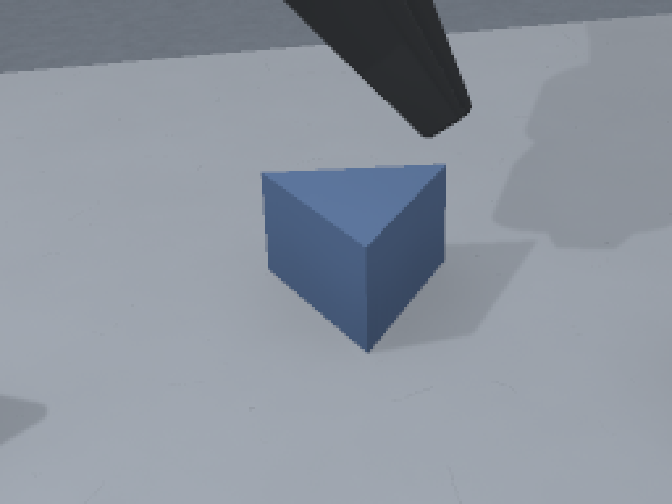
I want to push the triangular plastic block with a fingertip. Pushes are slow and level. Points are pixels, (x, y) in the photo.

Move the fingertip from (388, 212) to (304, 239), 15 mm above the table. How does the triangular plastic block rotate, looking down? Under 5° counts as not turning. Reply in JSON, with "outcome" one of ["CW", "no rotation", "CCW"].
{"outcome": "CCW"}
